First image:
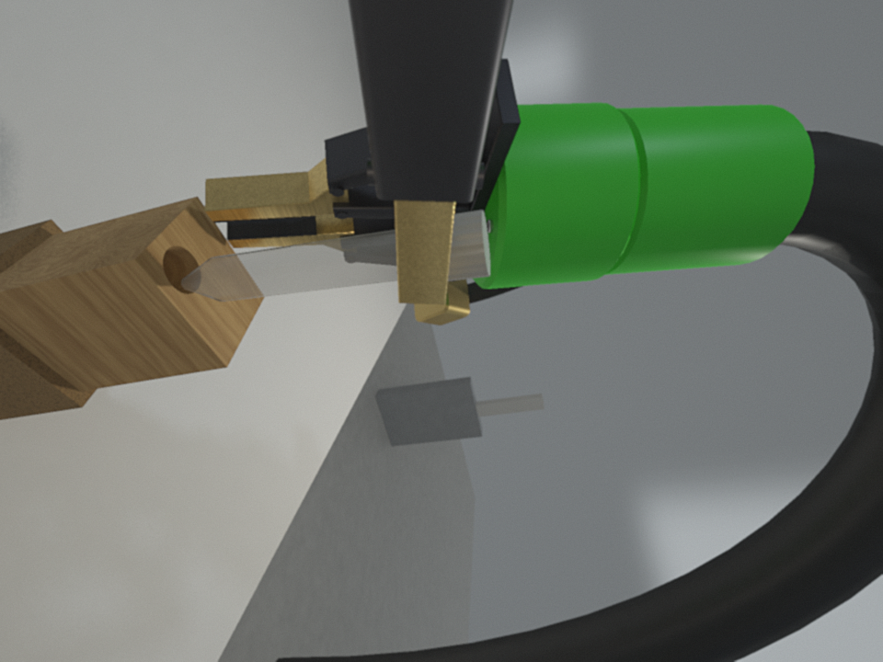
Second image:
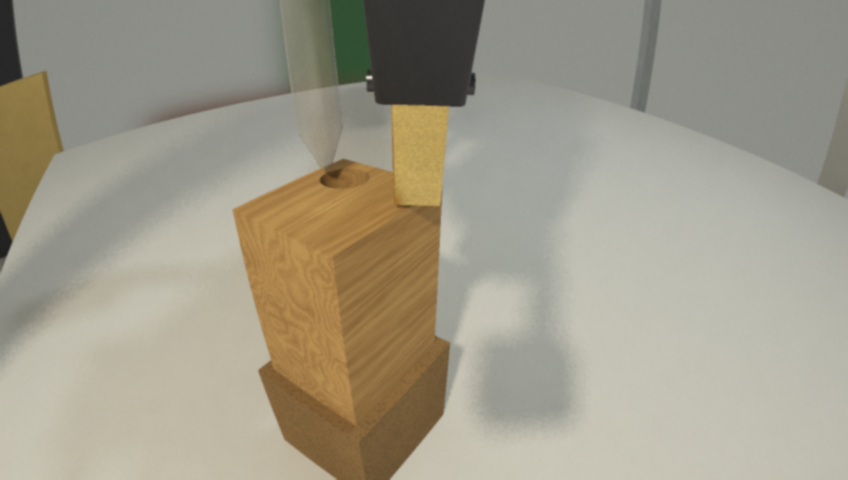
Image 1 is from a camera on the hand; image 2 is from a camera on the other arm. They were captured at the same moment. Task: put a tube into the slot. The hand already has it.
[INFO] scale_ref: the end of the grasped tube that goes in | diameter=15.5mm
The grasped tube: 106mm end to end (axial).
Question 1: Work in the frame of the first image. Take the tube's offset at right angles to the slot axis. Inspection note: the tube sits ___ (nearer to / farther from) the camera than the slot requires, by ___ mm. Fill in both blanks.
Nearer to, 5.0 mm
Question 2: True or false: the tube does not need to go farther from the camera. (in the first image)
False
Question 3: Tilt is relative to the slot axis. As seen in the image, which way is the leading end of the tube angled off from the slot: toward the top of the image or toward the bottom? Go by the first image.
top
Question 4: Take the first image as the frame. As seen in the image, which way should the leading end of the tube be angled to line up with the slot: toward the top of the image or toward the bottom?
bottom
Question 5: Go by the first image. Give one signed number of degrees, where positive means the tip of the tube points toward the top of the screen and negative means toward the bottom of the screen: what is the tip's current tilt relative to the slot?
4
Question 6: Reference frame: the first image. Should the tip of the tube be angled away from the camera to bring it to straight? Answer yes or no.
no
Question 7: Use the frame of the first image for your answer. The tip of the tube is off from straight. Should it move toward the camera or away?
toward
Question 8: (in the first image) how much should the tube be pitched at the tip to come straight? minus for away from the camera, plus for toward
+2°
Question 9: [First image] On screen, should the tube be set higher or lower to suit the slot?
higher
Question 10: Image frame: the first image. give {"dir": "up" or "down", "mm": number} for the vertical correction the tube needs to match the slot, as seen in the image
{"dir": "up", "mm": 4.9}
